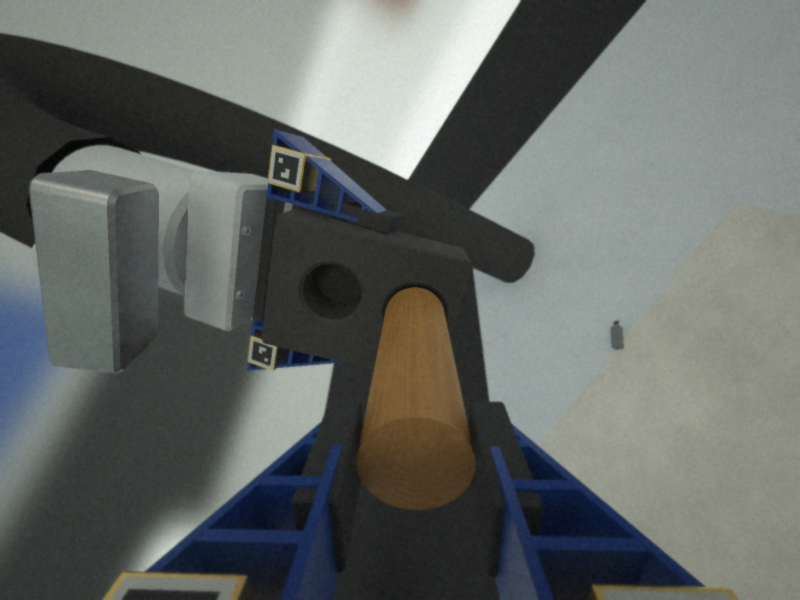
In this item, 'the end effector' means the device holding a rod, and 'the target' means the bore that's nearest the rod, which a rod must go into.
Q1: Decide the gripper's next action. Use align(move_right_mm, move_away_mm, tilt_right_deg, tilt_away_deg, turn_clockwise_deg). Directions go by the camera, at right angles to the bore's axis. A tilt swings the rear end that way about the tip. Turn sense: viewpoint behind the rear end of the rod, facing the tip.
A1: align(0.0, -0.2, 0, 0, 0)
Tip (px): (414, 315)
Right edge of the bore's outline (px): (444, 314)
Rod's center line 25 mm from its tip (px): (414, 339)
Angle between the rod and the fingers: 0 degrees
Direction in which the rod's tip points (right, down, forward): [0.04, -0.35, 0.94]
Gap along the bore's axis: 0.0011 m
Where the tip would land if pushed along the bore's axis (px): (414, 314)
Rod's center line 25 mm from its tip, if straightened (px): (414, 339)
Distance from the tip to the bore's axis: 0.0002 m
